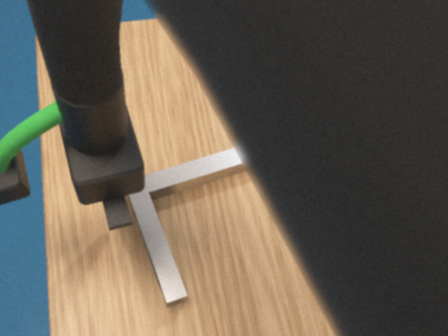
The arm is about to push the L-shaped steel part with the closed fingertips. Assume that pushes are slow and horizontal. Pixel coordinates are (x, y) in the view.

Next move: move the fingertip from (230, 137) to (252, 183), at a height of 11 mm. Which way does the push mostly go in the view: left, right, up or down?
down

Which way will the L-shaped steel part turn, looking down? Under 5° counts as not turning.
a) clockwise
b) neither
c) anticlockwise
a
